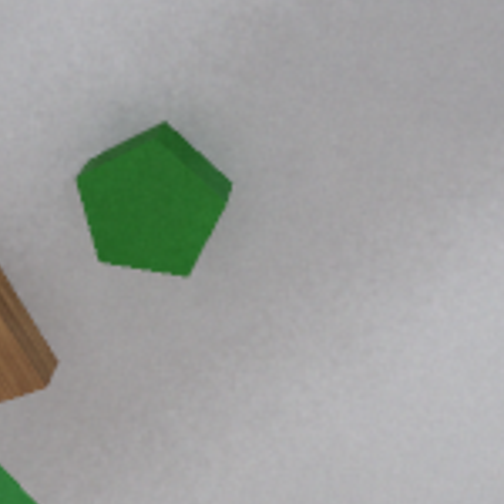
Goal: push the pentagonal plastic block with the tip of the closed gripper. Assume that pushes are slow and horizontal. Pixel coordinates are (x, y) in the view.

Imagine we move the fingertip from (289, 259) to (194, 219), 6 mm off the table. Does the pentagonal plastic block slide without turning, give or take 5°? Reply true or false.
true
